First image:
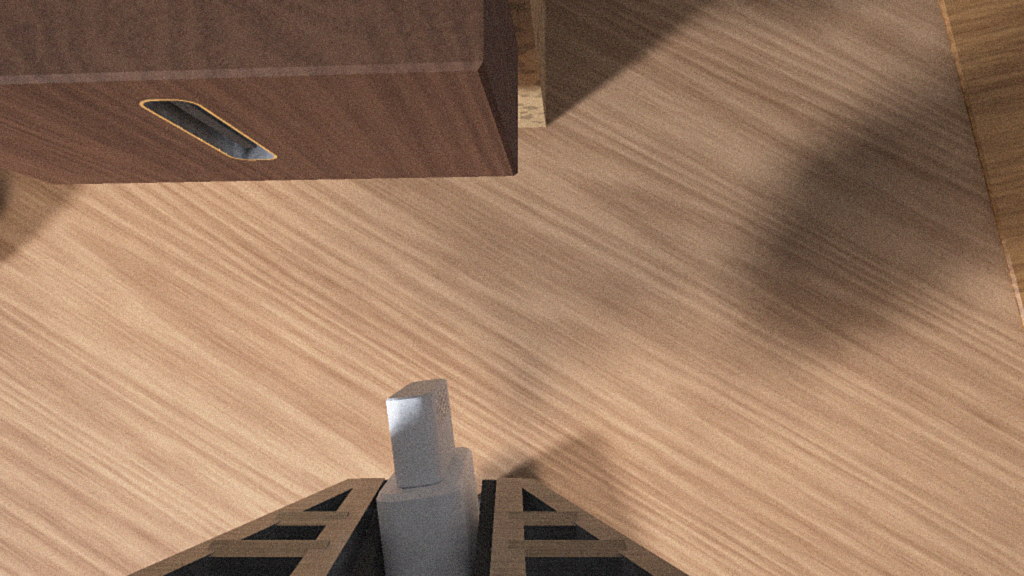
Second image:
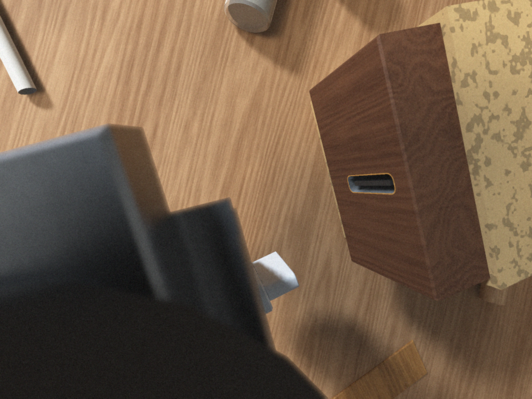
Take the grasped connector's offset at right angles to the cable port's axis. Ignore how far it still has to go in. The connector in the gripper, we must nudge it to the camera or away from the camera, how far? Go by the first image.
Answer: To the camera, 6 mm.
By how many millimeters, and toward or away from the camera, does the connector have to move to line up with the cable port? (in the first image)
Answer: 6 mm toward the camera.
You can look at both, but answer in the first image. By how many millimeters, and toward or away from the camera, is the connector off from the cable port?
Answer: 6 mm away from the camera.
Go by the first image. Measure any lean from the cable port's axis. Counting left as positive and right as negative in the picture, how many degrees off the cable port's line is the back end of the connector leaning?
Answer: -7.7°
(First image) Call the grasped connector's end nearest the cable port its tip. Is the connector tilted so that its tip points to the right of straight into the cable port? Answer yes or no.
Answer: no
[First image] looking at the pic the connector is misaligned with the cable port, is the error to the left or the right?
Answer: to the right
